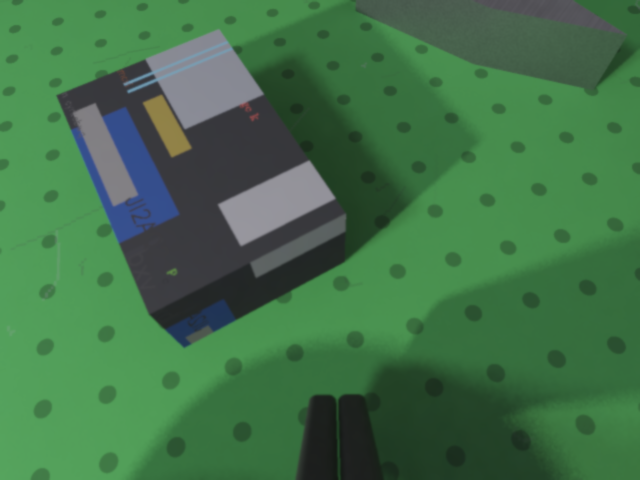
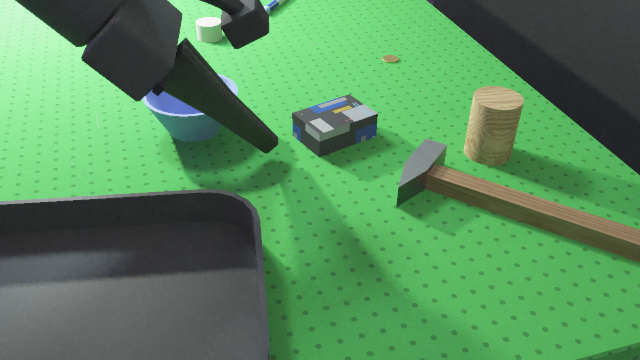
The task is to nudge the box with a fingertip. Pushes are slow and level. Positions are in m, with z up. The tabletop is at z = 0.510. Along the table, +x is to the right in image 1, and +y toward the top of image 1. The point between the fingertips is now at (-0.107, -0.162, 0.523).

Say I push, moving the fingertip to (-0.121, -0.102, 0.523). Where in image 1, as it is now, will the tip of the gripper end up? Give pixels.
(281, 179)

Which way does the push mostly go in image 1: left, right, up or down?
up

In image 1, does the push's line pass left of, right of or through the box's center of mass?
Right of it

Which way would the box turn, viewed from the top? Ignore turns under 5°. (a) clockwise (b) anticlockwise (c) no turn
b
